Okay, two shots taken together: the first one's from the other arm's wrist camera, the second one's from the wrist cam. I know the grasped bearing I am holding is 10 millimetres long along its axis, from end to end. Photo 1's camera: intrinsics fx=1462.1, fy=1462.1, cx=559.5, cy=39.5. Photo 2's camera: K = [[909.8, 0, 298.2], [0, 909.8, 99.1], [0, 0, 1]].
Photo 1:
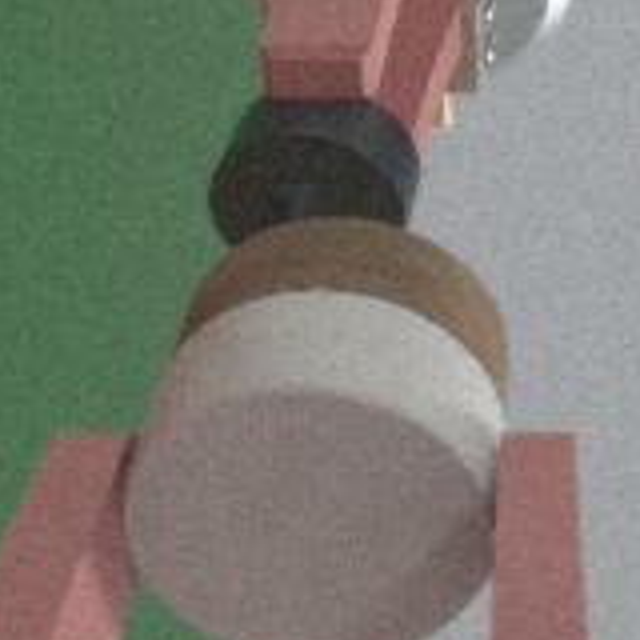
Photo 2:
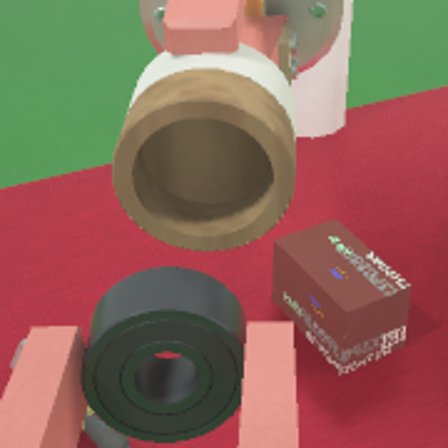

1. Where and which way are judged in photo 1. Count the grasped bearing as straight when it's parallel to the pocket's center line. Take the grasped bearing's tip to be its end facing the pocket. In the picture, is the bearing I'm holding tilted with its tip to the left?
Yes

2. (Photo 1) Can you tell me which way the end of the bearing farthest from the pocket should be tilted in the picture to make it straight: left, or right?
Left

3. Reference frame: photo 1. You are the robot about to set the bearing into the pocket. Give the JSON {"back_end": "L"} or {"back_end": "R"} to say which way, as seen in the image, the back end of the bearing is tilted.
{"back_end": "R"}

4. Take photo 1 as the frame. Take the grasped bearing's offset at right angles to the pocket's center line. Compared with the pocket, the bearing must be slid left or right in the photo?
Right

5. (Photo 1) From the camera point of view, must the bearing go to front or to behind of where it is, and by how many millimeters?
To front, 5.2 mm

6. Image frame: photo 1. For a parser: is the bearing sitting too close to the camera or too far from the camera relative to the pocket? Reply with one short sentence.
It is too far from the camera.

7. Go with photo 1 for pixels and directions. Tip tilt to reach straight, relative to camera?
7° toward the camera.

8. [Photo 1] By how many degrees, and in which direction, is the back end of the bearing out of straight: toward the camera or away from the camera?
7°, toward the camera

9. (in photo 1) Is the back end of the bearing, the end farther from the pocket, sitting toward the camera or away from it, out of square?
Toward the camera
